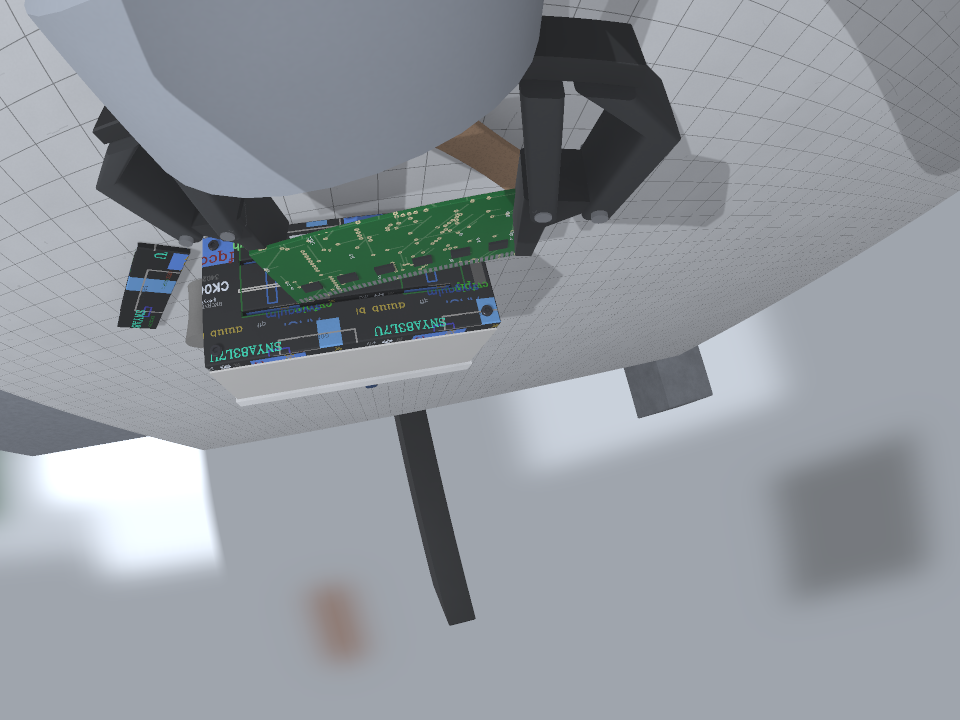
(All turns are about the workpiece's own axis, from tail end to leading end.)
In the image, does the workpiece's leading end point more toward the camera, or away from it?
Away

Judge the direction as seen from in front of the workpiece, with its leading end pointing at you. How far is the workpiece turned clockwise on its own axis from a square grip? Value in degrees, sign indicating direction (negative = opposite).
+11
